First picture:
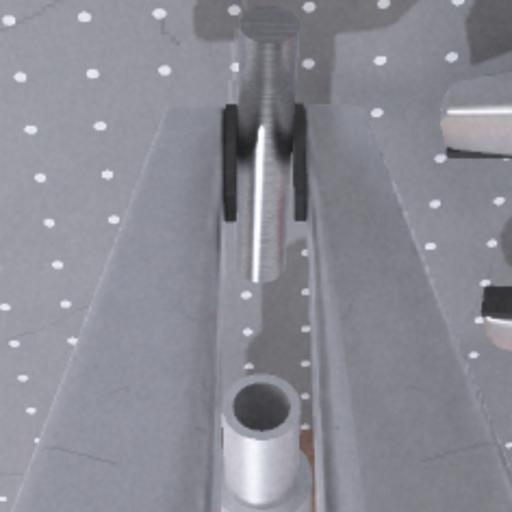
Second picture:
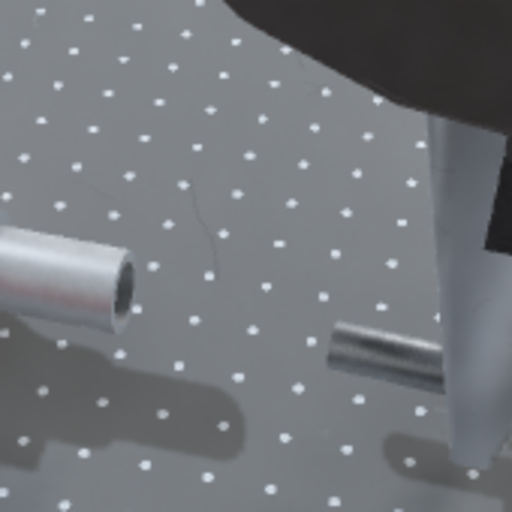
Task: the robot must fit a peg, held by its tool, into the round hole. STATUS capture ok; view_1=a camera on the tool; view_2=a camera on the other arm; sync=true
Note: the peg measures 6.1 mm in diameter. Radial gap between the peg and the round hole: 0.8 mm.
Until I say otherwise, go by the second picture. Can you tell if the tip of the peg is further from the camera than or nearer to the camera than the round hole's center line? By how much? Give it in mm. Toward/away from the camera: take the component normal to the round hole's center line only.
further, 1.6 mm

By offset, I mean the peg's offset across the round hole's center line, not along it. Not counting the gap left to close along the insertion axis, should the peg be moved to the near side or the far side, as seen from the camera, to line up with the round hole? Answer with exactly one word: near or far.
near
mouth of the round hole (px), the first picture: [261, 406]
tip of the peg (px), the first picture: [260, 263]
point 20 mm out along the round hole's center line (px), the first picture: [261, 313]
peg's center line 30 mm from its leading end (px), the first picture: [267, 74]
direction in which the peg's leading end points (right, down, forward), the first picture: [-0.02, 0.72, 0.70]
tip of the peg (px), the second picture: [332, 344]
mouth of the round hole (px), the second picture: [124, 292]
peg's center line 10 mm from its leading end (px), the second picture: [410, 362]
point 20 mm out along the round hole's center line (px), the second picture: [278, 323]
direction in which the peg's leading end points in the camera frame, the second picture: [-0.96, -0.24, 0.12]
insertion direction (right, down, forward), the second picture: [-0.97, -0.21, 0.11]
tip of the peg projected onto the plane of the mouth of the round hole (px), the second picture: [126, 304]
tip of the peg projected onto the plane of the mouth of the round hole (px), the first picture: [260, 393]

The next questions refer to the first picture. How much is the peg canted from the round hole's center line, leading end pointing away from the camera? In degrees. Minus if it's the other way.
0
